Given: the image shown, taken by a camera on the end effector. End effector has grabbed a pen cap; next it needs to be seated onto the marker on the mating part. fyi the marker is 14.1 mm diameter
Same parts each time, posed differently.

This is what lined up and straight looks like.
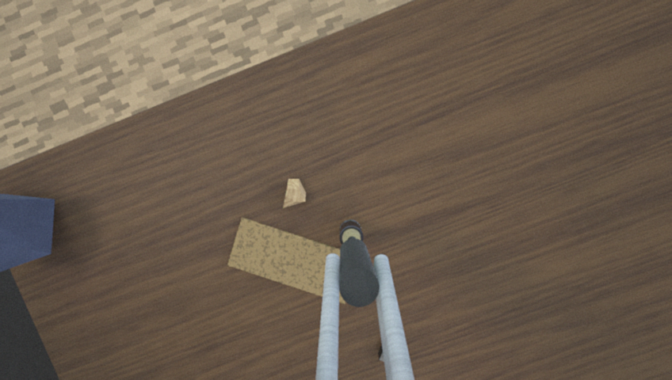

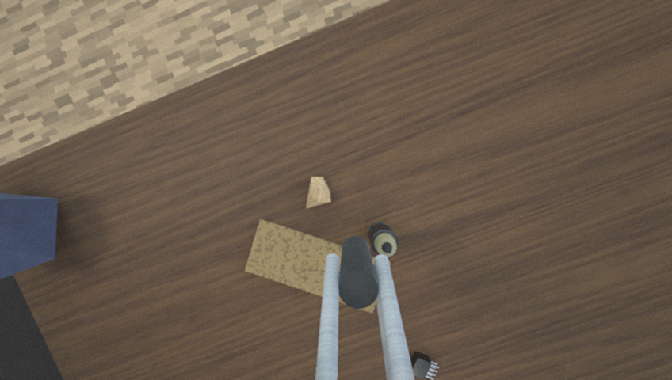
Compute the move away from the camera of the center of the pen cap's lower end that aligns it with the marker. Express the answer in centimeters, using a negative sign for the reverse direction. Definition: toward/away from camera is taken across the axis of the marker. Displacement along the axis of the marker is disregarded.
0.7
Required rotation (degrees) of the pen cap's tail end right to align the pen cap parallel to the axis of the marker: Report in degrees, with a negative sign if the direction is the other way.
2
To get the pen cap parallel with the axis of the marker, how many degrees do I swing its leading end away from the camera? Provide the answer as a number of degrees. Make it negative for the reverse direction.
1
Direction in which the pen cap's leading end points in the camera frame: [0.06, -0.11, 0.99]

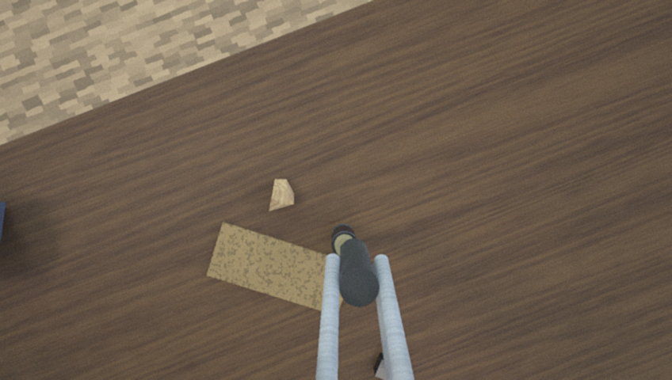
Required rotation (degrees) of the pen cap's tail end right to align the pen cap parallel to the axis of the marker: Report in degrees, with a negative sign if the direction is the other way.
2
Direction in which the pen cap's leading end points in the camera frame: [0.02, -0.05, 1.00]
